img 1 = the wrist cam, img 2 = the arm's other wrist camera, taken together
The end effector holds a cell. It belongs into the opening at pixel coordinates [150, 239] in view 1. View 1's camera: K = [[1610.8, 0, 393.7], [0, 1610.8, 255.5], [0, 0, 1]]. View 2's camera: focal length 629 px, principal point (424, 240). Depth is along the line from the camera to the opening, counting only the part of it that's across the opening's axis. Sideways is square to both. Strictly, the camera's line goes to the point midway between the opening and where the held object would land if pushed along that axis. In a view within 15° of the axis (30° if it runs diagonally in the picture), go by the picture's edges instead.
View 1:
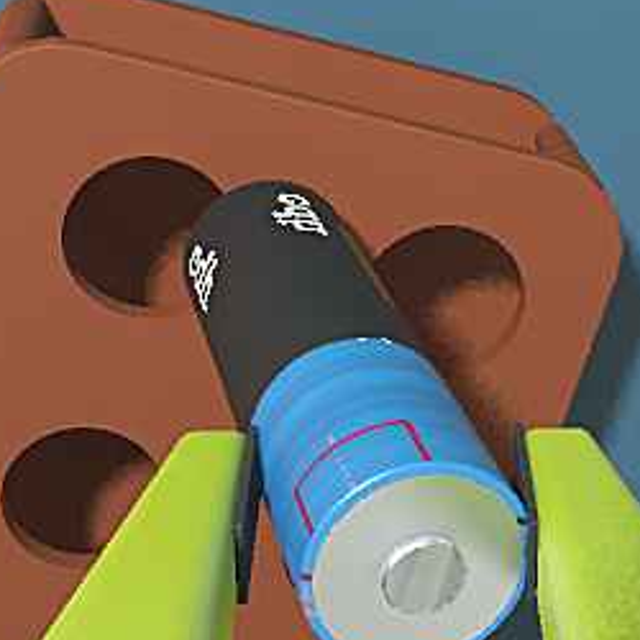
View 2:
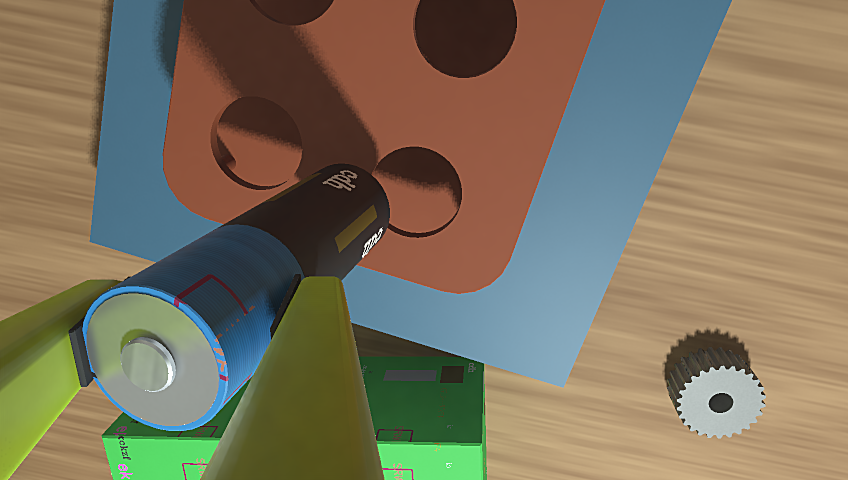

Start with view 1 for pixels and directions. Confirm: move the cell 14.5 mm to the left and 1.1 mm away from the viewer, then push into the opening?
No. Swing the cell's rear end 8 degrees to the left, pivoting on its tip. Then make that move, and slide it straight in.
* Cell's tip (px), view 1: (266, 258)
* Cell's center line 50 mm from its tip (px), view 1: (363, 456)
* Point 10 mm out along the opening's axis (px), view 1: (149, 269)
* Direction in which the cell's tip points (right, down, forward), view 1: [-0.26, -0.38, 0.89]
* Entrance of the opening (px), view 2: (414, 193)
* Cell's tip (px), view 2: (346, 208)
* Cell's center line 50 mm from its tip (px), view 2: (233, 297)
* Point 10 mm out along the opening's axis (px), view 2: (409, 205)
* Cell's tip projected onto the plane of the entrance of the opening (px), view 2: (355, 195)
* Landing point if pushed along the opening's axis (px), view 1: (262, 226)
